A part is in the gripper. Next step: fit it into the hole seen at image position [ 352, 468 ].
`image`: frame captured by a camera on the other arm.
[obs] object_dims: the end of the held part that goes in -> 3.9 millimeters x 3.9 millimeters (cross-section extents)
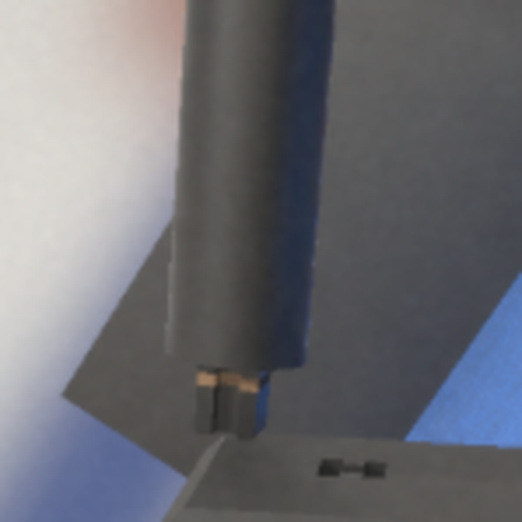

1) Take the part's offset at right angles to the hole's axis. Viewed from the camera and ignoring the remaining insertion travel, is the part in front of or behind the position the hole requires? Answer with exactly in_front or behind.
behind

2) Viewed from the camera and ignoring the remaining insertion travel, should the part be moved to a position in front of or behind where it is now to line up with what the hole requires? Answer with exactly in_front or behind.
in_front

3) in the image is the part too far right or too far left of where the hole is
too far left

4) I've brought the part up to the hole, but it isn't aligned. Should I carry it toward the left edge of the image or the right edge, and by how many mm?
The right edge, 7.9 mm

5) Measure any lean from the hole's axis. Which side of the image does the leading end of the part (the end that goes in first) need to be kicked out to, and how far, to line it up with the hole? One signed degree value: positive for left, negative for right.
-3°

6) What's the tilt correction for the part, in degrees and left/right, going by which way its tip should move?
3° right
